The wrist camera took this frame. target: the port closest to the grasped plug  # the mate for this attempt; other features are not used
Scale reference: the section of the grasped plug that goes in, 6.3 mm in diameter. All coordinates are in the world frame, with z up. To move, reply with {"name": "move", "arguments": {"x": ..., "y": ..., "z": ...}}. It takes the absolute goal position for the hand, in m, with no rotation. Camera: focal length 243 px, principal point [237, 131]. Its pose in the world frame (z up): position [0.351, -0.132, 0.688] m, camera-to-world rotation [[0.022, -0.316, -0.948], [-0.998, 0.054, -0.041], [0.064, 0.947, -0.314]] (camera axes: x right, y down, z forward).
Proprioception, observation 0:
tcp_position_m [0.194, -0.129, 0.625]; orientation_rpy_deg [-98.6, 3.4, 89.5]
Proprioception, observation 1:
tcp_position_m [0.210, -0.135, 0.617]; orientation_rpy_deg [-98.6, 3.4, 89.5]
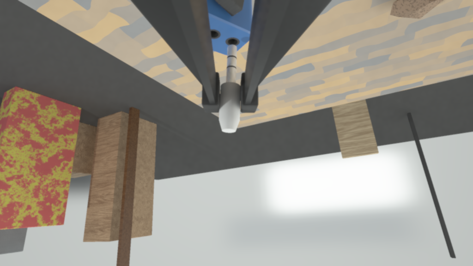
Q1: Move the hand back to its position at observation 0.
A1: {"name": "move", "arguments": {"x": 0.194, "y": -0.129, "z": 0.625}}
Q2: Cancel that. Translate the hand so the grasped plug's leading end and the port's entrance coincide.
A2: {"name": "move", "arguments": {"x": 0.206, "y": -0.136, "z": 0.610}}
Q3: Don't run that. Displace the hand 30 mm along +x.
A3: {"name": "move", "arguments": {"x": 0.240, "y": -0.135, "z": 0.617}}
